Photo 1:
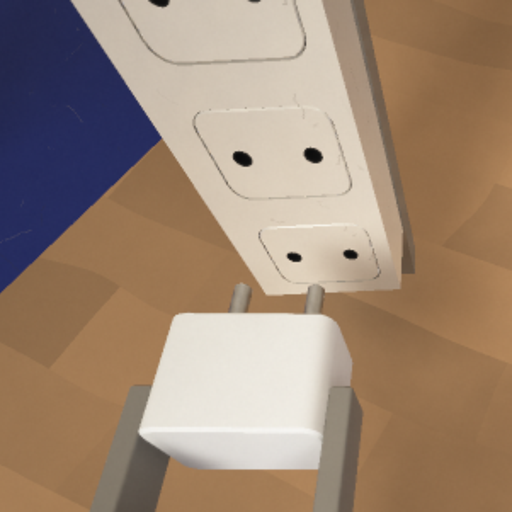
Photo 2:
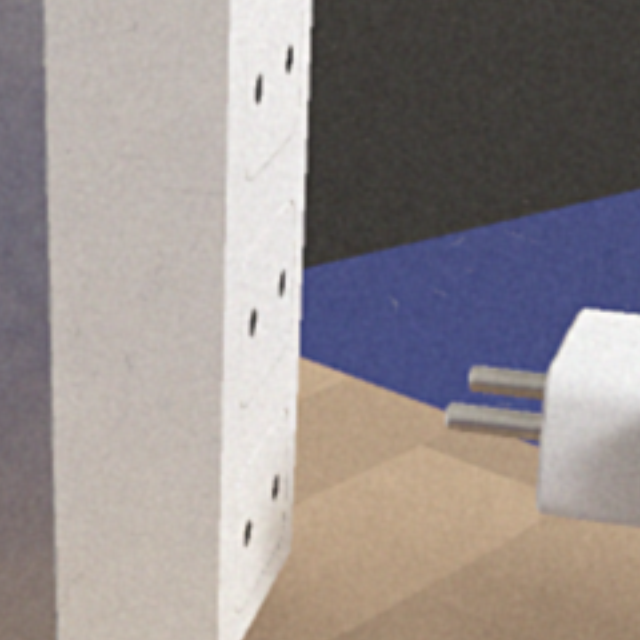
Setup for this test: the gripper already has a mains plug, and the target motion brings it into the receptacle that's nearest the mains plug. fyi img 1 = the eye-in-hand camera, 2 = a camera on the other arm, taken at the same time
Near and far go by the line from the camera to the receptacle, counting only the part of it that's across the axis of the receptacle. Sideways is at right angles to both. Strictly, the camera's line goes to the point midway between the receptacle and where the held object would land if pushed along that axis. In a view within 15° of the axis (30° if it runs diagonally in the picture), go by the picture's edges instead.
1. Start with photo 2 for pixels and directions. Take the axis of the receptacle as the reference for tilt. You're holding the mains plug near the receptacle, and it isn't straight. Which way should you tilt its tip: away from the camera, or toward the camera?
toward
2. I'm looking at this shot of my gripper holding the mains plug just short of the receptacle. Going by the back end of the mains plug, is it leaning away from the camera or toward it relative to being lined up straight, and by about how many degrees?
Toward the camera, 2°
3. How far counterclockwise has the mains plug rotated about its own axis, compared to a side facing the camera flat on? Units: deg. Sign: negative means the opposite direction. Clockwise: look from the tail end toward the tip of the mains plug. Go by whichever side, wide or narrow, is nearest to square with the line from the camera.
21
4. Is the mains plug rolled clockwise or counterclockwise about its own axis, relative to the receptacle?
clockwise
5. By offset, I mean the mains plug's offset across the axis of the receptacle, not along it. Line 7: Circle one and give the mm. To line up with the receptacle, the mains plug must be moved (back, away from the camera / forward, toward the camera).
Forward, toward the camera, 5.0 mm
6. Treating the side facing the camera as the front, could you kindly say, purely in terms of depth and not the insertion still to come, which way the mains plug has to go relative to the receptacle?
Toward the front
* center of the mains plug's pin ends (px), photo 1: (280, 287)
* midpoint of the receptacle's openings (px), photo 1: (277, 157)
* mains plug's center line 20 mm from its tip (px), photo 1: (267, 352)
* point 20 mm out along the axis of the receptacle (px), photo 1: (267, 213)
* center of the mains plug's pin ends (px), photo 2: (459, 396)
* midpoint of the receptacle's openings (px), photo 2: (268, 302)
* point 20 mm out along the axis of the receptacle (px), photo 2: (384, 316)
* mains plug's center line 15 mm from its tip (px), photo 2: (548, 407)
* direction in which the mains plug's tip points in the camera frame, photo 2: [-0.95, -0.13, 0.28]
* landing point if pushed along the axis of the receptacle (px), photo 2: (266, 371)
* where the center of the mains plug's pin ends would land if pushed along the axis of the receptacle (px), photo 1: (295, 194)
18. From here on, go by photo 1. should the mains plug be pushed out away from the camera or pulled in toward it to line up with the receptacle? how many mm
pulled in toward the camera, 11.2 mm
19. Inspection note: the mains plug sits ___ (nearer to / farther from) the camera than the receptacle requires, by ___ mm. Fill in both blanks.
Farther from, 11.2 mm
